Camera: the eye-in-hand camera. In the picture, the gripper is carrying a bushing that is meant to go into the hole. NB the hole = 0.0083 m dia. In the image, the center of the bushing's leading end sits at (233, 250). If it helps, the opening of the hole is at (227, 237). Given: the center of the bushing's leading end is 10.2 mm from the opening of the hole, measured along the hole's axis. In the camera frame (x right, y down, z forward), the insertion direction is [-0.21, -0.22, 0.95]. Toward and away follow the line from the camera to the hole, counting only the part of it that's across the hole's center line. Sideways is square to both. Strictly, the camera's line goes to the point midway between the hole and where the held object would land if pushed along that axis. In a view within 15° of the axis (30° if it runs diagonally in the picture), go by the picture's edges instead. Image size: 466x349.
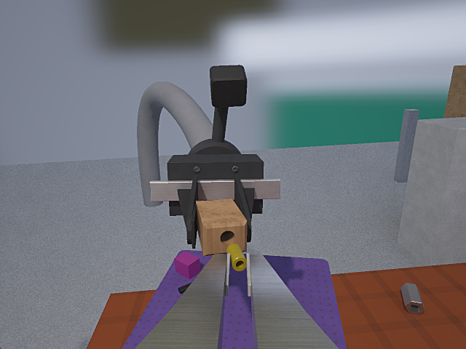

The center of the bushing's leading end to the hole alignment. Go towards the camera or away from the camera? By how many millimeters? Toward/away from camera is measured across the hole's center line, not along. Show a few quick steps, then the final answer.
Leading end at (233, 250), hole at (227, 237)
Gap along the axis ≈ 10.2 mm
Pushed straight in, it lands at (229, 241)
Its miss has a component of 4.2 px away from the camera
Scale that way ≈ 1.64 px/mm
Offset = 4.2 / 1.64 = 2.6 mm
Answer: Towards, 2.6 mm
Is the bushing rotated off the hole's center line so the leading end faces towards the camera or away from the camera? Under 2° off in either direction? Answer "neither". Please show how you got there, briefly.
If it were straight, the bushing would be seen about 30° from end-on
It's seen about 30° from end-on
Its rear end leans 30 - 30 = 0°
Answer: neither
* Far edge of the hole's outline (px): (230, 244)
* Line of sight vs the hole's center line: 28°
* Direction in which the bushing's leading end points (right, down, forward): [-0.21, -0.22, 0.95]
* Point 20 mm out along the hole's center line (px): (235, 255)
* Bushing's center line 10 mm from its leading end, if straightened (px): (237, 259)
